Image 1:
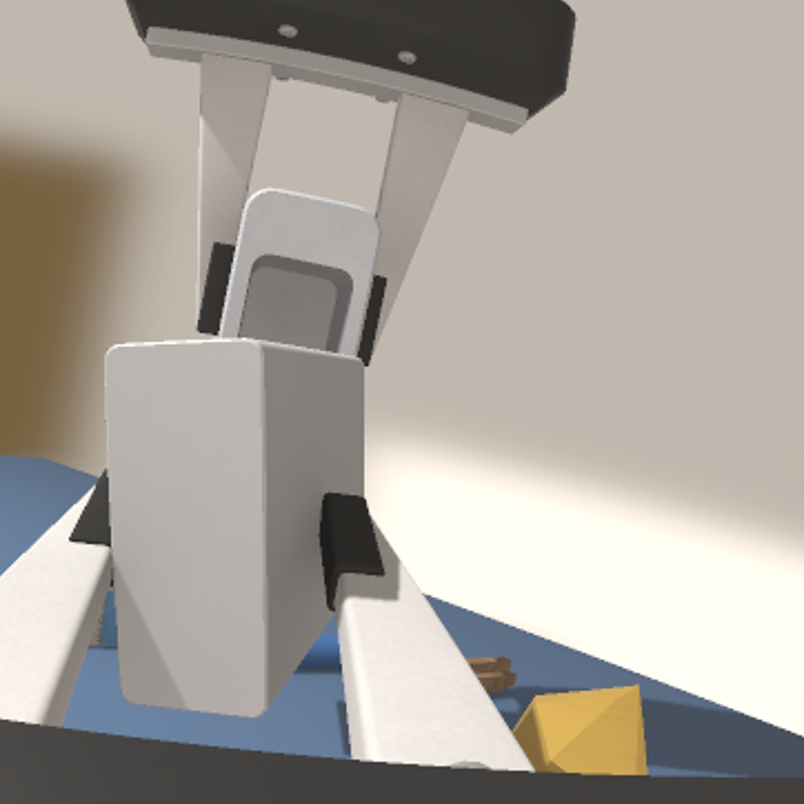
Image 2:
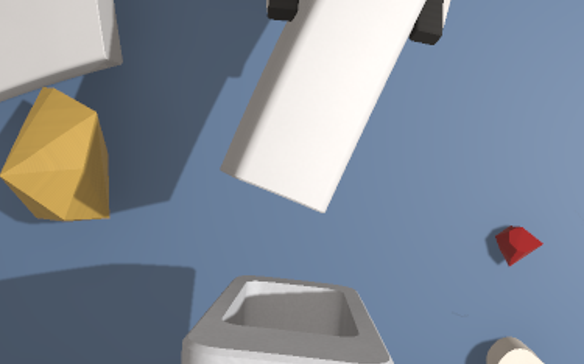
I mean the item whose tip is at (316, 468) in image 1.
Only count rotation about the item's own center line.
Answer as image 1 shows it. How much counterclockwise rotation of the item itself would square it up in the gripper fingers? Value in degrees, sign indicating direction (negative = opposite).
-8
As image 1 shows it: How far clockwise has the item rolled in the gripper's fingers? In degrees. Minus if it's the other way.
-8
